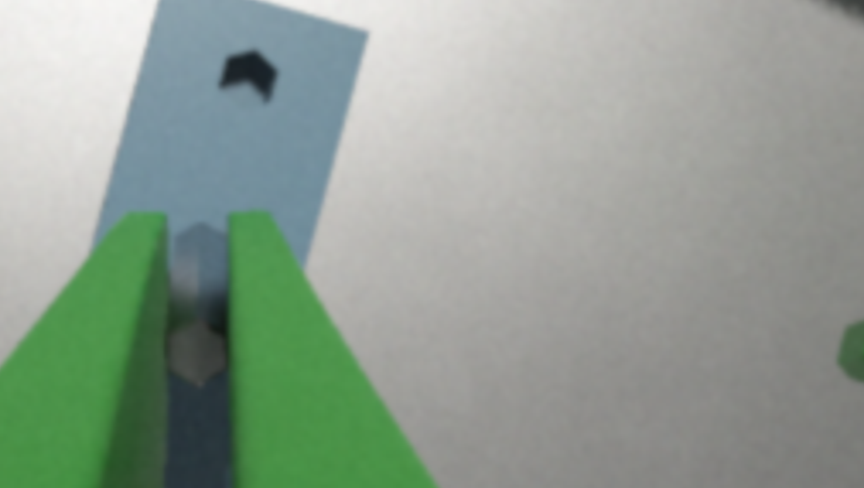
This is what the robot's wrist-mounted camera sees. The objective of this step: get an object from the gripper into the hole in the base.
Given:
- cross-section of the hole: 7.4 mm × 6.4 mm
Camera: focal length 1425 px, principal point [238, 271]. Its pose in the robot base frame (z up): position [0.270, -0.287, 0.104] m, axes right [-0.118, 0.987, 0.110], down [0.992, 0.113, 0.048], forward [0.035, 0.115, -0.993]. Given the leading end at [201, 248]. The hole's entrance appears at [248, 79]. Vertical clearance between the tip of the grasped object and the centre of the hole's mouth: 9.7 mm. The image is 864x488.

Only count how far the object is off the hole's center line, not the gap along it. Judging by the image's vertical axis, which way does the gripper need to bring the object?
Up

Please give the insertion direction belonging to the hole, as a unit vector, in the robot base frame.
[0.00, 0.00, -1.00]

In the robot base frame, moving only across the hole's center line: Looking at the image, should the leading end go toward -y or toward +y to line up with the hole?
+y

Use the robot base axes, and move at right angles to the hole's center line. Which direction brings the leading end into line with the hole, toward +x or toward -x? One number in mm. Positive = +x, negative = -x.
-20

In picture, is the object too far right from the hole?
No

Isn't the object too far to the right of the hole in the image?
No

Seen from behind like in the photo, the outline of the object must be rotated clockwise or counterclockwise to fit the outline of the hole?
clockwise

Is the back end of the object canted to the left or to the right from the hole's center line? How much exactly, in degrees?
5° left

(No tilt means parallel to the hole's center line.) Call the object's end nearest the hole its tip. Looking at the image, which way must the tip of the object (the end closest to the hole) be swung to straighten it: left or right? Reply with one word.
left

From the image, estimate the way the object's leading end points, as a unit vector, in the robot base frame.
[-0.26, 0.06, -0.96]

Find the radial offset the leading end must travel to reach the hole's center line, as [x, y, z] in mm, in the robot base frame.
[-20.2, 4.1, 0.0]

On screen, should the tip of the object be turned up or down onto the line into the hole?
down

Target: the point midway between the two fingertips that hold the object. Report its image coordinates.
[198, 283]

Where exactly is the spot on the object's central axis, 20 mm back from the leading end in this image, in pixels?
[198, 305]

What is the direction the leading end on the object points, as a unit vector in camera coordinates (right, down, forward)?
[-0.01, -0.30, 0.96]

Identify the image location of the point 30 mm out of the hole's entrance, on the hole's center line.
[284, 53]

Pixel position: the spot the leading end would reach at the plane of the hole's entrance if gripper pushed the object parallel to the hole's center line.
[194, 245]

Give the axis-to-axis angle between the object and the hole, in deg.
15
